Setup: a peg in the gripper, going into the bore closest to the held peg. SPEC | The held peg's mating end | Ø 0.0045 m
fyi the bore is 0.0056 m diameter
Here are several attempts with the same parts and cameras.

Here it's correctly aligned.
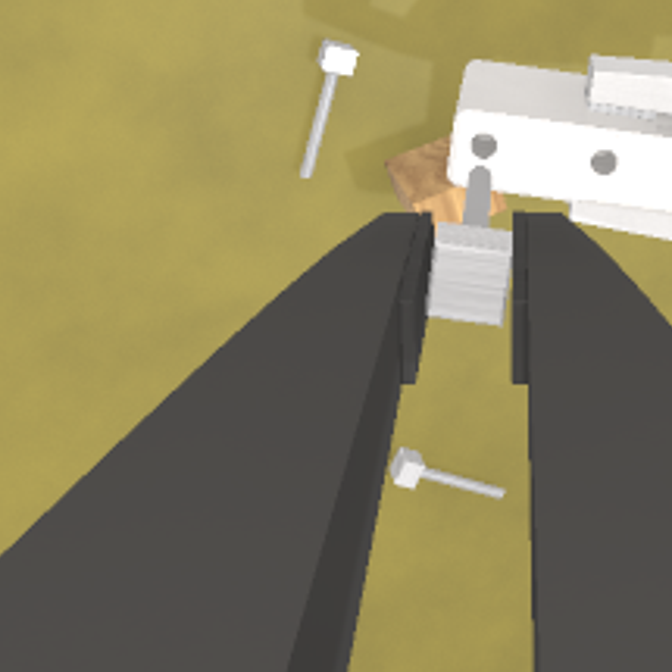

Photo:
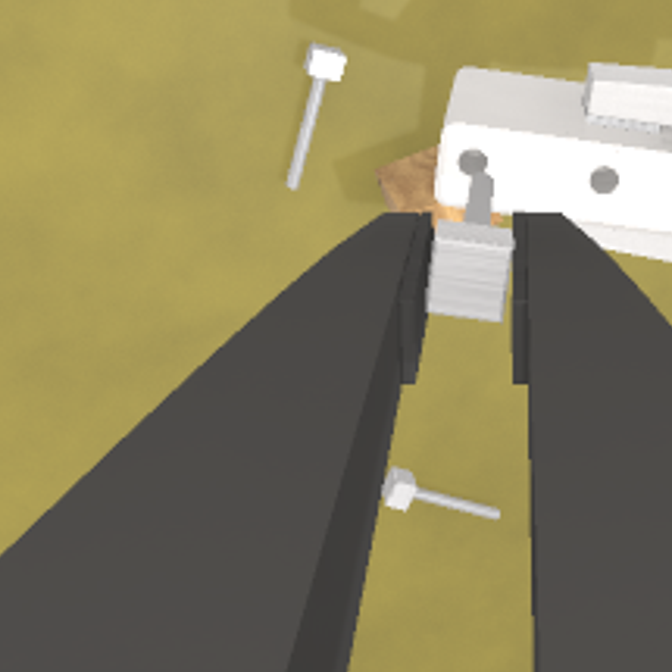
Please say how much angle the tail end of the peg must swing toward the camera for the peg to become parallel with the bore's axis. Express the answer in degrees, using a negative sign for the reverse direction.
-2.0
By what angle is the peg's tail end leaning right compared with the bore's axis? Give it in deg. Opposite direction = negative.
-0.7
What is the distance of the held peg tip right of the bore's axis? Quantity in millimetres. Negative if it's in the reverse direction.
2
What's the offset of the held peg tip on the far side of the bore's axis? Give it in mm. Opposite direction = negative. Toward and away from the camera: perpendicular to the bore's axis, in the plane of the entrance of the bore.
3
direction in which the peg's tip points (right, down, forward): [0.01, -0.22, 0.97]

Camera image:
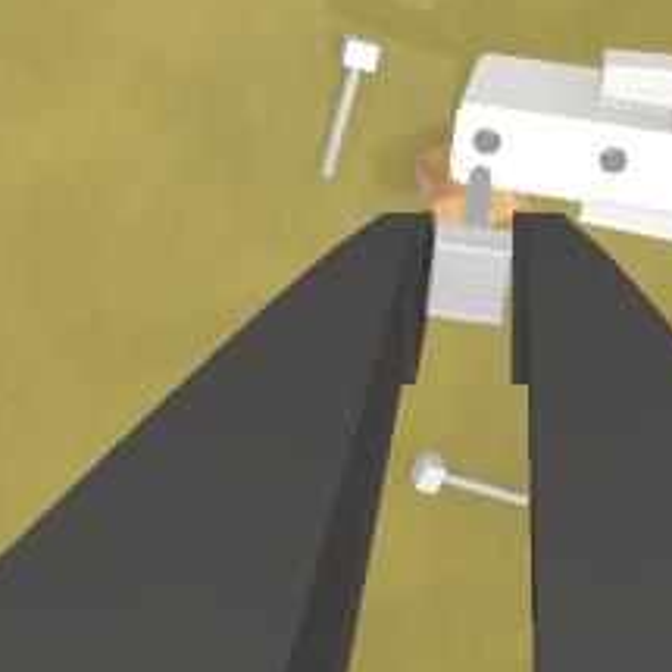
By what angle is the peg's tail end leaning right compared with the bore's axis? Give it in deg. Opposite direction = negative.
2.5
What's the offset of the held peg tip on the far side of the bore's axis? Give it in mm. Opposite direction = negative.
3
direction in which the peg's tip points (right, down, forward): [0.00, -0.26, 0.97]

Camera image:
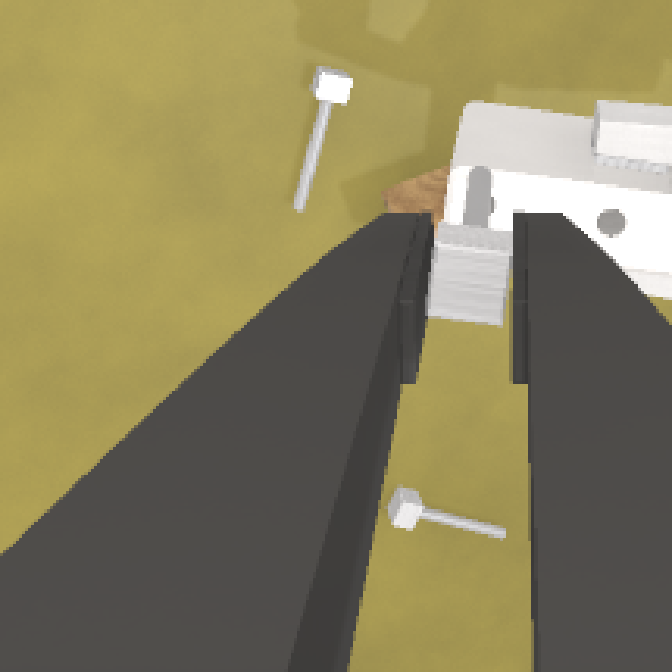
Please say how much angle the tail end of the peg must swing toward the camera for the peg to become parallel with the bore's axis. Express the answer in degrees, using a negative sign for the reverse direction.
0.0
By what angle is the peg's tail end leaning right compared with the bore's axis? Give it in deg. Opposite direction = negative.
0.3
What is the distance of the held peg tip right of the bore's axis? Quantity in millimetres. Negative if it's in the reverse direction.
-1
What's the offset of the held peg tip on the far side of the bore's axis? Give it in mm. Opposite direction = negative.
-6
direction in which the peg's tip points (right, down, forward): [0.00, -0.26, 0.97]

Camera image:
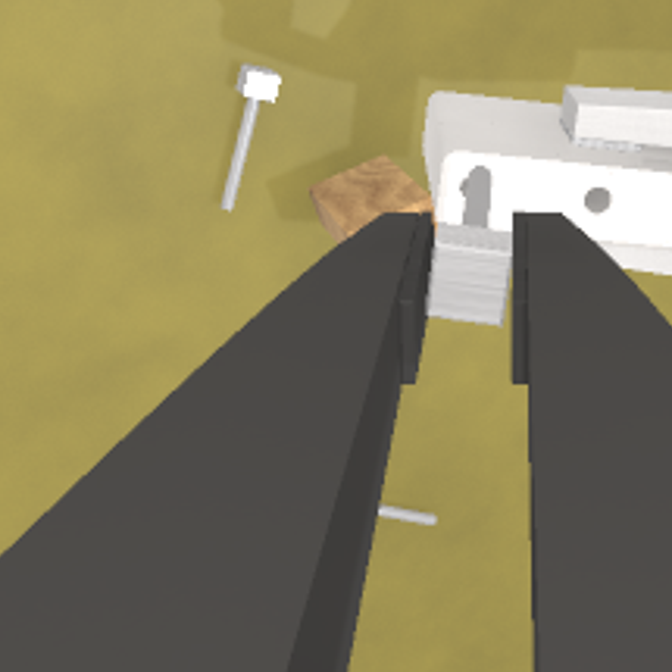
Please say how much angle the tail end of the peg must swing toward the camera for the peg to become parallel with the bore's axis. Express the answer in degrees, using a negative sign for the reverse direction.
-2.2
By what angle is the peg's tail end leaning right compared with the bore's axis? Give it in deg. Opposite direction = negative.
-7.1
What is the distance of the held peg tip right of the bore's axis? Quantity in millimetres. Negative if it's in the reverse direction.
2
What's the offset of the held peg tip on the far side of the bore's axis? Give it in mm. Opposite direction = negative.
-5
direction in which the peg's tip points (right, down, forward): [0.00, -0.26, 0.97]
